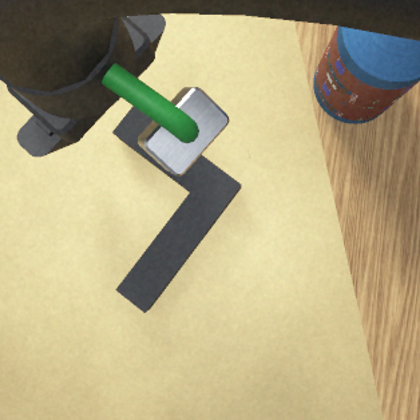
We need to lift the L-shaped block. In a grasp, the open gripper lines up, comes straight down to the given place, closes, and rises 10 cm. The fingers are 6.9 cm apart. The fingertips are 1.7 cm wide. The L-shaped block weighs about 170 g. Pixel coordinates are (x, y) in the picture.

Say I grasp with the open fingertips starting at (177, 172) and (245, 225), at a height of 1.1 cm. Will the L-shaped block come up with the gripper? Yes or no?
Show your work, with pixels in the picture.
Way in: a finger hits the L-shaped block at (169, 176).
Answer: No
